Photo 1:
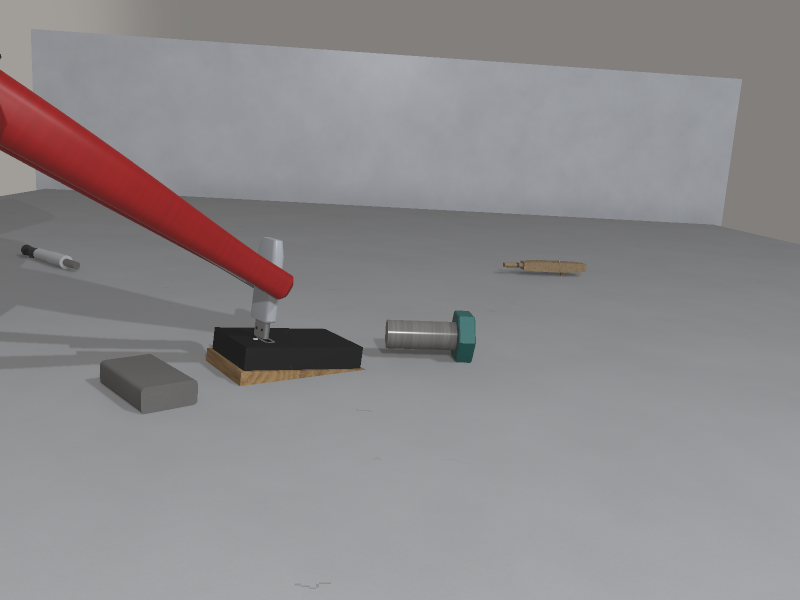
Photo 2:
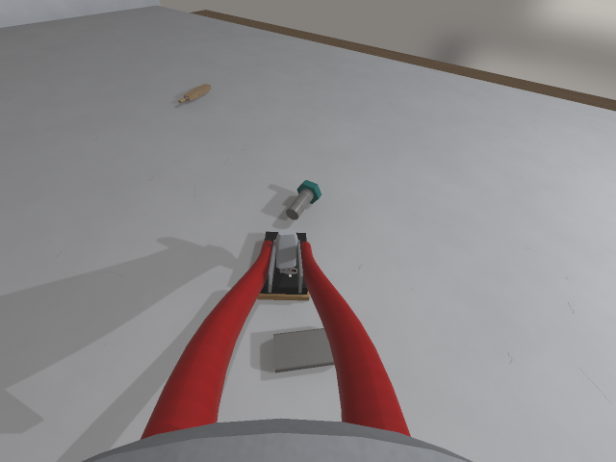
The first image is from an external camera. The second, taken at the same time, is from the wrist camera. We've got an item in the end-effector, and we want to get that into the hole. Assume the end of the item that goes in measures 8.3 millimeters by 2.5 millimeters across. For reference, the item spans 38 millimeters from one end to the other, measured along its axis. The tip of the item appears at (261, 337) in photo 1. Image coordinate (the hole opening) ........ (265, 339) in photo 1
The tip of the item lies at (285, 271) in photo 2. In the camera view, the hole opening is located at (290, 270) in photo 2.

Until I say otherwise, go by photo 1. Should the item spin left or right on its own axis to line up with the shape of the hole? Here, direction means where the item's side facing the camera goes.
left
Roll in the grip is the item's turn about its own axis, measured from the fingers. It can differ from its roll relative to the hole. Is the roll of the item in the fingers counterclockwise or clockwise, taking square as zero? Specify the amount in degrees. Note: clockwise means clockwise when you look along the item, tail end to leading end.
counterclockwise, 8.8 deg
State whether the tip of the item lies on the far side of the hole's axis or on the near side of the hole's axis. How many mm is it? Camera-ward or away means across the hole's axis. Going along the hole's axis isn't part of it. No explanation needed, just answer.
far side, 3 mm
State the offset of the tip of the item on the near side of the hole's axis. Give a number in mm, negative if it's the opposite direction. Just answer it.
-3
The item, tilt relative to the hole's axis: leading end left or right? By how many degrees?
0.0 deg
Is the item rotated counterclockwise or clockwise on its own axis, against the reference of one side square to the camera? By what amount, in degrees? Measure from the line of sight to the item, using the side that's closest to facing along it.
counterclockwise, 33.9 deg
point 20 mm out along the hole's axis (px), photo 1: (271, 288)
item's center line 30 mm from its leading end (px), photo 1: (270, 260)
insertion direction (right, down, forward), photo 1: [-0.14, 0.98, 0.14]
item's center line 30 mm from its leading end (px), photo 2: (286, 241)
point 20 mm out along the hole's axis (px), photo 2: (291, 252)
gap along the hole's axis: 0 mm
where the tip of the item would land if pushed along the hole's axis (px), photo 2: (285, 271)
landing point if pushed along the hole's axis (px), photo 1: (260, 337)
